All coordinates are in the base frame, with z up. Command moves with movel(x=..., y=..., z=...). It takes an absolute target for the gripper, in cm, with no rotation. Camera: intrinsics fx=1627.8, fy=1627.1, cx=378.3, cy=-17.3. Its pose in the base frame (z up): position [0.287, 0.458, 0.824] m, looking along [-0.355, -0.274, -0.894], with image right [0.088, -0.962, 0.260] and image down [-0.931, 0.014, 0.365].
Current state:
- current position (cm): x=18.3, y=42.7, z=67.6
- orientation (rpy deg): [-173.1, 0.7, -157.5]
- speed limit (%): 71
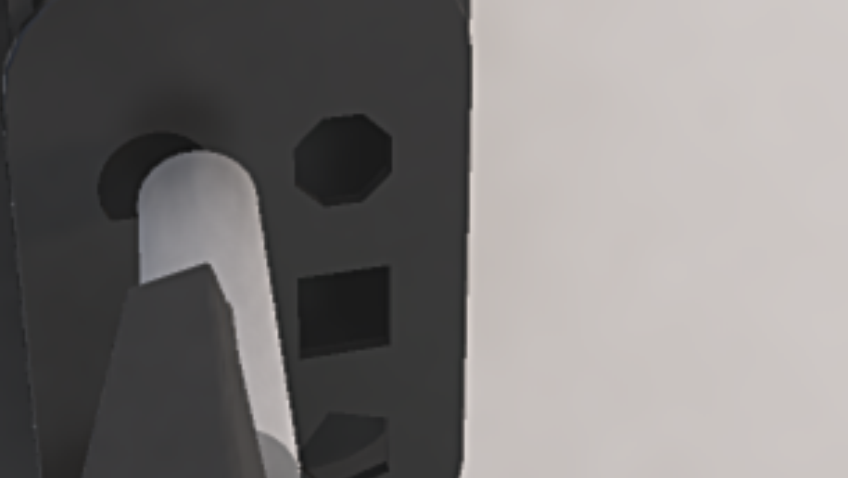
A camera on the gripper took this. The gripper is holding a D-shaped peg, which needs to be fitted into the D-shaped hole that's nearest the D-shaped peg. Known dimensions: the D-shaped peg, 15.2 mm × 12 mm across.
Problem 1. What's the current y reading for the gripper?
42.7 cm
